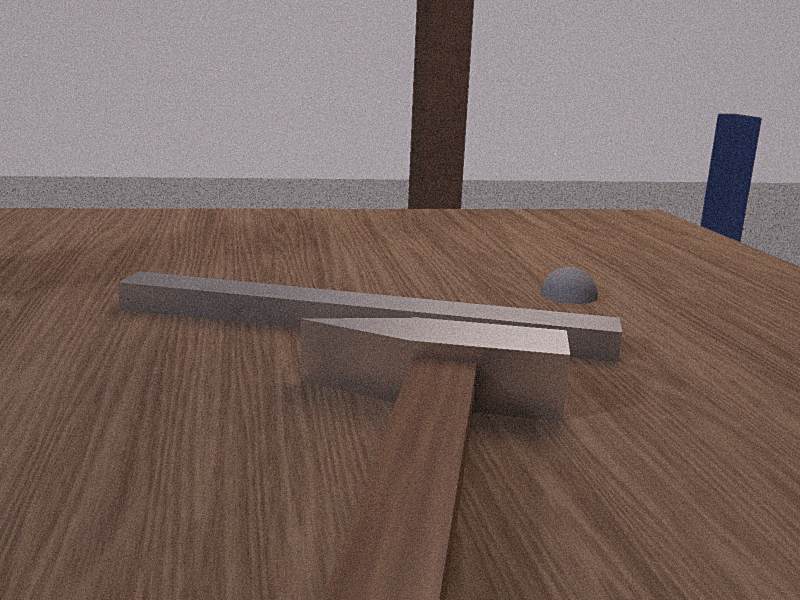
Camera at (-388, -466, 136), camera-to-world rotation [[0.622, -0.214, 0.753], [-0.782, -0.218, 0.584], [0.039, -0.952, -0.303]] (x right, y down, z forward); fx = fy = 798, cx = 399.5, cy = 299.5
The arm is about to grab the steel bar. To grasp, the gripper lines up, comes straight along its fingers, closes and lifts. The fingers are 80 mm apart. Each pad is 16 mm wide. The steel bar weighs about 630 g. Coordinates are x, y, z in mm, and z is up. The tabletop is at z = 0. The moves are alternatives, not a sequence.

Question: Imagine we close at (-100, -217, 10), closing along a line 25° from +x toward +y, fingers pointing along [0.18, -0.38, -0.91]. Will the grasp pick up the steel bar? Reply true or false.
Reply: true

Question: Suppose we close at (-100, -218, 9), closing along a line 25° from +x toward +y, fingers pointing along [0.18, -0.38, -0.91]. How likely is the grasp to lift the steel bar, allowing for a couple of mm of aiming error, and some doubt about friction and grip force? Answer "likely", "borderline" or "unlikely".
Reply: likely

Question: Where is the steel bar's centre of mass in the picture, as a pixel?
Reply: (361, 313)

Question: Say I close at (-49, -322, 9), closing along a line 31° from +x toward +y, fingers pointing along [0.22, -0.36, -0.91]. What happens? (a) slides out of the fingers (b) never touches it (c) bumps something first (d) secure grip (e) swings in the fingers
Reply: e

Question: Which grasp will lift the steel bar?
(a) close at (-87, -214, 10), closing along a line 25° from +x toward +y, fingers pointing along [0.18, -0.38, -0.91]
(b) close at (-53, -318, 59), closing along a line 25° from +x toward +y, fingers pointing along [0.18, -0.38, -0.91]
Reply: (a)

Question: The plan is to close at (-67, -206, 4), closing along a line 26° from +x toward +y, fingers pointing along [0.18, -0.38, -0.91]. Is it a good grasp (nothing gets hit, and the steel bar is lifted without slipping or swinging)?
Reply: No.

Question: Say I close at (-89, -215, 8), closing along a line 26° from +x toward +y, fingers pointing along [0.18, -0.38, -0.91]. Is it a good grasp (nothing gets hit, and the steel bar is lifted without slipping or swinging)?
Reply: Yes

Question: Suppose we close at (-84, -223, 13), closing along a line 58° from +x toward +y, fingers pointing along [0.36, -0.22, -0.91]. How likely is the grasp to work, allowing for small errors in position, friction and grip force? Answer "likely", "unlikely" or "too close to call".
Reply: unlikely

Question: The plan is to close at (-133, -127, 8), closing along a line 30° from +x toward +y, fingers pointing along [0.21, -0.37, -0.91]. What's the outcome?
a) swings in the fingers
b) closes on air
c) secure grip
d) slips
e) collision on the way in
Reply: a

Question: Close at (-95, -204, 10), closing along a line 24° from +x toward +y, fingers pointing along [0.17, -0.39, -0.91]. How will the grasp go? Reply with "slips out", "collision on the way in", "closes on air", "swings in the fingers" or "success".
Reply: success
